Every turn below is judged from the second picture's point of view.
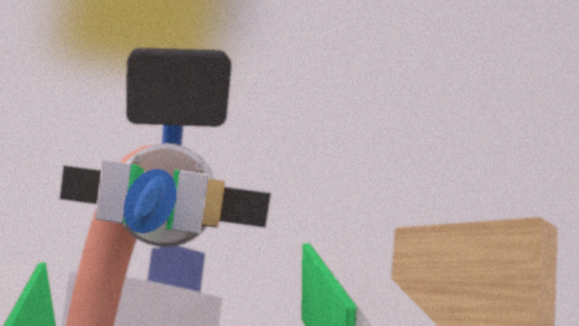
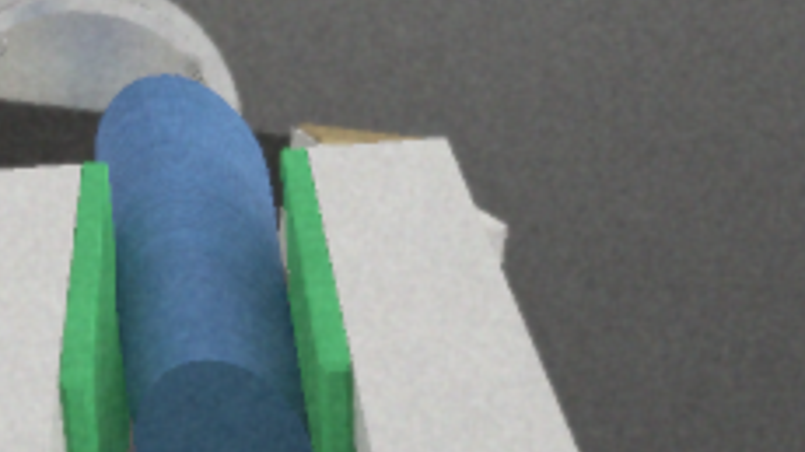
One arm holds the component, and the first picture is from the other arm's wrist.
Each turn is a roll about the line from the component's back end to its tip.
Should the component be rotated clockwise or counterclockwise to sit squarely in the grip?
clockwise
